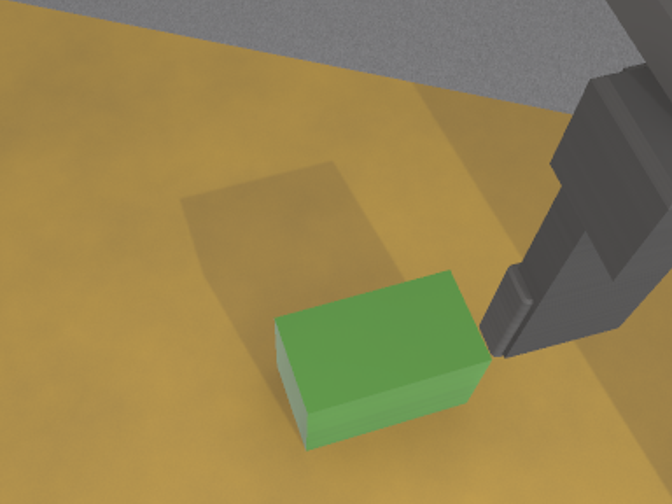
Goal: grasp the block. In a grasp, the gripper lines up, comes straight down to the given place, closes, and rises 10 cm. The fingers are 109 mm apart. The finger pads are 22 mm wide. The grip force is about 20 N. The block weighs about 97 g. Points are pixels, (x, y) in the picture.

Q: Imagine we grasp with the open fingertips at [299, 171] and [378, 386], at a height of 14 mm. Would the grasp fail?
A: Yes
